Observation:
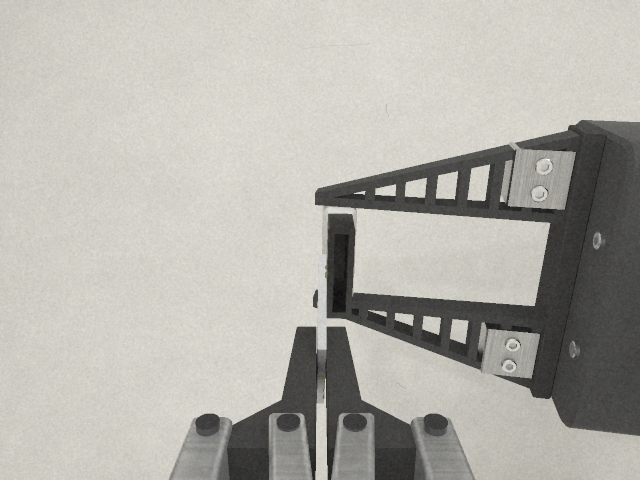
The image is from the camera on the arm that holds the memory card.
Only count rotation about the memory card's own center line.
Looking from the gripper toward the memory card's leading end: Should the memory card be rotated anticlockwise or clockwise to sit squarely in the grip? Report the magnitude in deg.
Anticlockwise, 1 deg
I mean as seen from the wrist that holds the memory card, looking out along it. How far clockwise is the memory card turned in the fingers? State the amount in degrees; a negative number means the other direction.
+1
